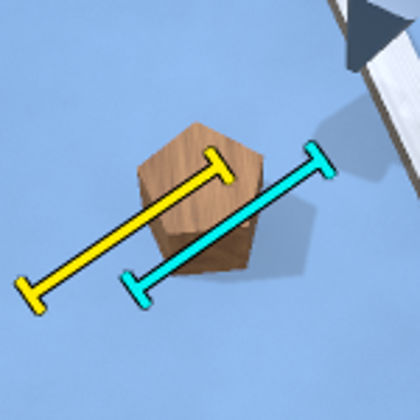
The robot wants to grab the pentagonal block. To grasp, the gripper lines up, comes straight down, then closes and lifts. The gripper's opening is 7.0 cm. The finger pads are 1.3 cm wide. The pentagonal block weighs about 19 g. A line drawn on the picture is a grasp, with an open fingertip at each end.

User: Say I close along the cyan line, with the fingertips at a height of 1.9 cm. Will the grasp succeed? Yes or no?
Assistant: Yes
